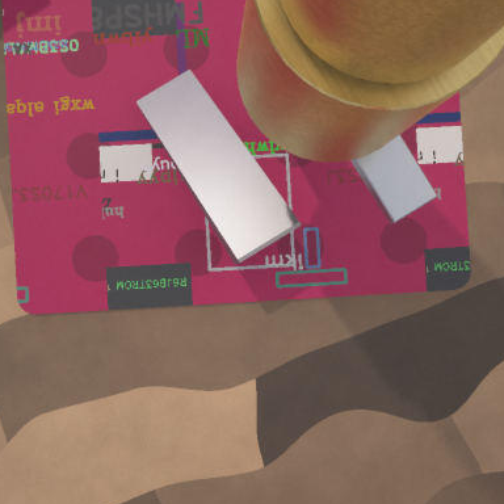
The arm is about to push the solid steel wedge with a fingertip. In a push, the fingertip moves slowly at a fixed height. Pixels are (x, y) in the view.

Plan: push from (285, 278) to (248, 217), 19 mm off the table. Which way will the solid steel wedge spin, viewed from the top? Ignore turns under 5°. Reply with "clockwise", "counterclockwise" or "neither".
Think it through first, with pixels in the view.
In the view, it goes mostly up.
The center of mass is at (227, 186).
The push's line passes through the center of mass.
Pushing up, through the center of mass, slides it with almost no turn.
Answer: neither
